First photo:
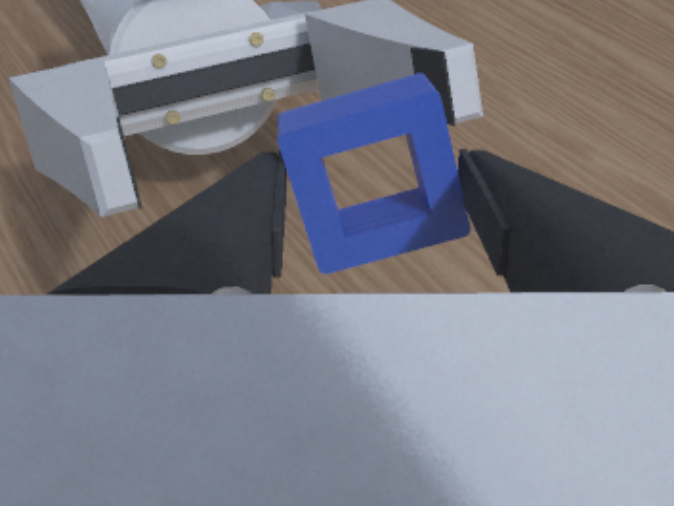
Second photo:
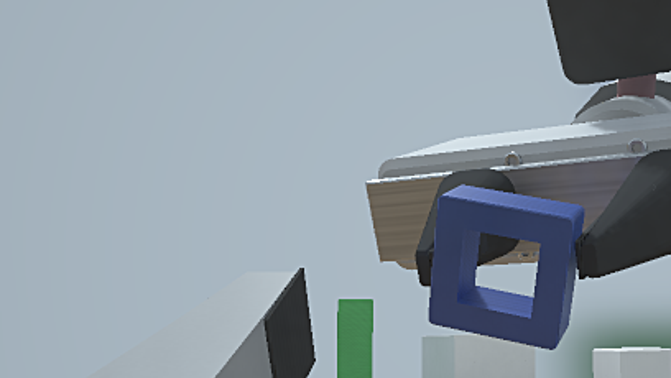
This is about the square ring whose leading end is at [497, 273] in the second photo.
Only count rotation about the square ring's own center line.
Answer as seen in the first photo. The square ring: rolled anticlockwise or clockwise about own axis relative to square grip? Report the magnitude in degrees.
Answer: 15 deg anticlockwise
